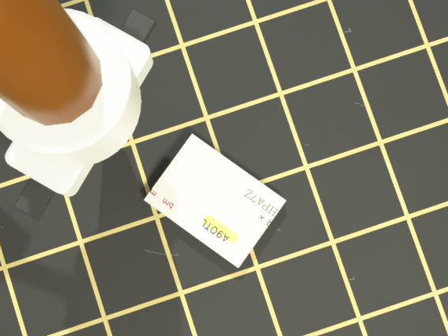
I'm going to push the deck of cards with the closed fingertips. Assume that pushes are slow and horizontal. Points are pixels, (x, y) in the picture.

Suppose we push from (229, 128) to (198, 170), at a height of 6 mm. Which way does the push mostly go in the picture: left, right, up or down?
down

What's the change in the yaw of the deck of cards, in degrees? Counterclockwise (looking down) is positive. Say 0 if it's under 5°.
21
